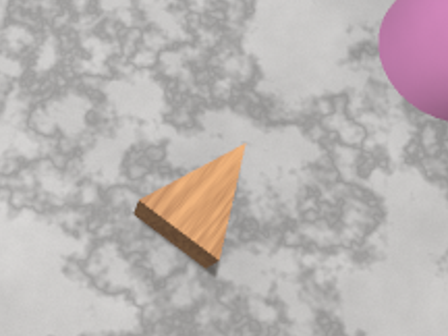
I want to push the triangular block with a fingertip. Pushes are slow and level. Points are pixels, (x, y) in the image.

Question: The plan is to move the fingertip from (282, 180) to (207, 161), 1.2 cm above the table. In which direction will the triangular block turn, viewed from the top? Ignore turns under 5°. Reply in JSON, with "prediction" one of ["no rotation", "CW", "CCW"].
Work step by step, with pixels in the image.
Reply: In the image, it goes mostly left.
The center of mass is at (195, 207).
The push's line passes above the center of mass.
Pushing left, above the center of mass, turns it counterclockwise.
Answer: {"prediction": "CCW"}
